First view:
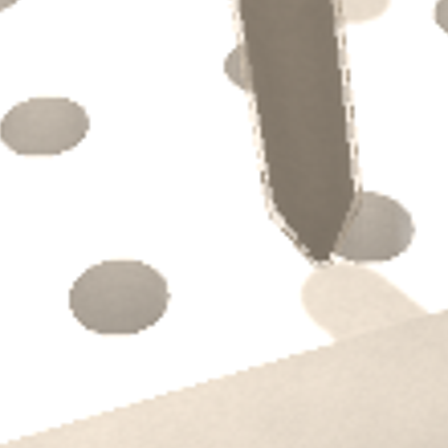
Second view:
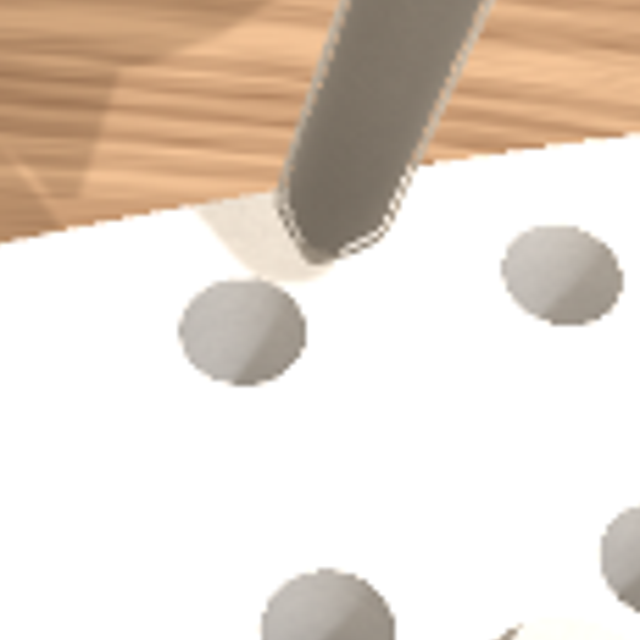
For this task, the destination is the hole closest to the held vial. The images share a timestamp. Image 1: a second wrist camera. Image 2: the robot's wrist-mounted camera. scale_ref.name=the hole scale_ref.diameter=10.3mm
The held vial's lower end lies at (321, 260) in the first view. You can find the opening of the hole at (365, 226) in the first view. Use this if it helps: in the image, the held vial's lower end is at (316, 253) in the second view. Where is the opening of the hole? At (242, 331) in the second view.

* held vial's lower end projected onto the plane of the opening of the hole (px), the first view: (320, 275)

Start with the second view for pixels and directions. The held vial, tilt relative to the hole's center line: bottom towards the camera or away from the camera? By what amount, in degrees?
away, 3.1°

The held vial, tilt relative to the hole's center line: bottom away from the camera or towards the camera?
away
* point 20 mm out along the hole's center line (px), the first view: (376, 84)

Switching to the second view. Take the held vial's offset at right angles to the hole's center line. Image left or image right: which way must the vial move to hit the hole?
Image left

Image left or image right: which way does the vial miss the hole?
Image right
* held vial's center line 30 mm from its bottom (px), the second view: (396, 48)

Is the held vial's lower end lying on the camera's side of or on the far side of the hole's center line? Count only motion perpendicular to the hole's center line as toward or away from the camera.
far side
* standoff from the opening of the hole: 2 mm
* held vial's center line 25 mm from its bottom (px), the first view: (295, 66)
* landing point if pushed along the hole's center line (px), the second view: (314, 268)
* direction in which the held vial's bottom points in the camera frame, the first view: [0.24, 0.55, 0.80]
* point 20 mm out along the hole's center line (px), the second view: (252, 193)

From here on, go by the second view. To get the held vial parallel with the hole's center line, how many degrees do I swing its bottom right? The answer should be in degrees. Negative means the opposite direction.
6.8

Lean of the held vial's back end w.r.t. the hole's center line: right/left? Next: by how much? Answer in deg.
right, 6.8°

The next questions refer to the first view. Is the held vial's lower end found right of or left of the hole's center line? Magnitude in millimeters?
left, 4 mm

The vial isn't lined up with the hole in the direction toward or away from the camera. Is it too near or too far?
Too near
